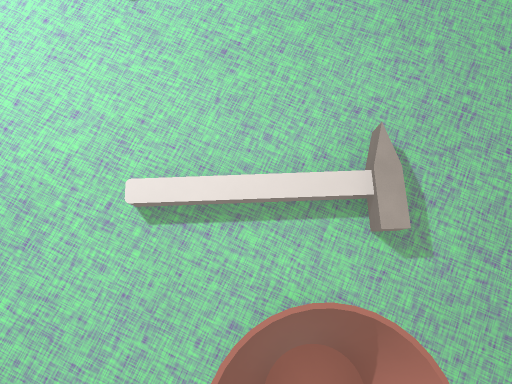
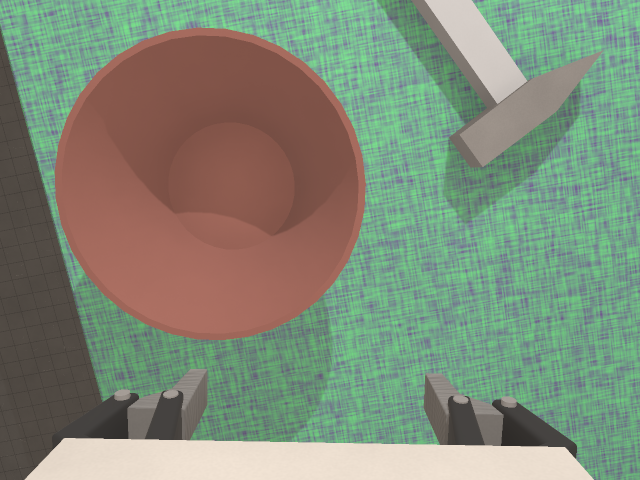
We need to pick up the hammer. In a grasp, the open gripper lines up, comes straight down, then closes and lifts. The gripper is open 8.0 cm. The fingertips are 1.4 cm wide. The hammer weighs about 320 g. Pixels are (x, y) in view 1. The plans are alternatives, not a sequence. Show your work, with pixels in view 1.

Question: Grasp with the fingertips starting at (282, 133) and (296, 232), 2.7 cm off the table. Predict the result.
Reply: Way in: clear.
Between the pads: nothing. They close 1.0 cm short of it.
Answer: The fingers miss it, and close on air.

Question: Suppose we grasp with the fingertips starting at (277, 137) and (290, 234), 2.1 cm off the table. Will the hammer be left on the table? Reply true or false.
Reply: Way in: clear.
Between the pads: nothing. They close 0.4 cm short of it.
Answer: true

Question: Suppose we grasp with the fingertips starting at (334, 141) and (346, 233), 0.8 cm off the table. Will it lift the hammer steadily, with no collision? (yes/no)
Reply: Way in: clear.
The fingers overlap it by 0.9 cm from their tips.
Width at the pads: 2.0 cm
Once gripped, the pads press on it head-on.
Weight: about 320 g
Center of mass: (366, 187), 2.1 cm horizontally from the middle of where it's gripped
The pads can hold that.
Answer: yes

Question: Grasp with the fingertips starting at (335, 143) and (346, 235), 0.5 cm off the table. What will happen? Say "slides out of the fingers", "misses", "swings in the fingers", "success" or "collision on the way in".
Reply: Way in: clear.
The fingers overlap it by 1.2 cm from their tips.
Width at the pads: 2.0 cm
Once gripped, the pads press on it head-on.
Weight: about 320 g
Center of mass: (366, 187), 2.0 cm horizontally from the middle of where it's gripped
The pads can hold that.
Answer: success

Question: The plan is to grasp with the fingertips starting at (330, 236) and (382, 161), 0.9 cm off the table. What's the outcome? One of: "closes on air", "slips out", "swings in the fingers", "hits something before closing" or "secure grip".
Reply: Way in: a finger hits the hammer at (382, 150).
Answer: hits something before closing

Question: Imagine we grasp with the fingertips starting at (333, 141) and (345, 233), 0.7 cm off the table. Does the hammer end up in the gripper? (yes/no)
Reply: Way in: clear.
The fingers overlap it by 1.0 cm from their tips.
Width at the pads: 2.0 cm
Once gripped, the pads press on it head-on.
Weight: about 320 g
Center of mass: (366, 187), 2.2 cm horizontally from the middle of where it's gripped
The pads can hold that.
Answer: yes
